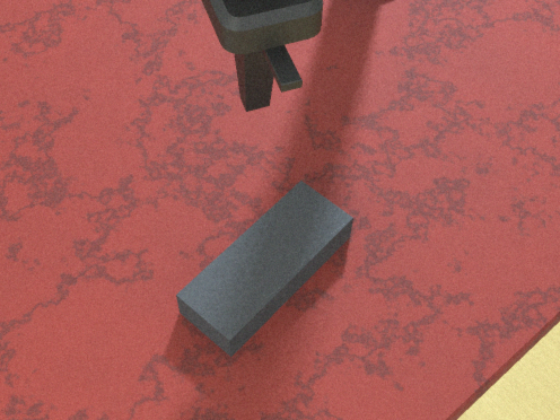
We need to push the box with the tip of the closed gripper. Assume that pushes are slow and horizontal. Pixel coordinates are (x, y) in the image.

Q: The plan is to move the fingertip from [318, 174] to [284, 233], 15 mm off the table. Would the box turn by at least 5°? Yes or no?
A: No

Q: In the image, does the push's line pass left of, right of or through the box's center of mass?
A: Through it

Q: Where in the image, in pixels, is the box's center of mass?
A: [267, 264]

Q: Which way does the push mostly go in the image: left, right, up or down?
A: down
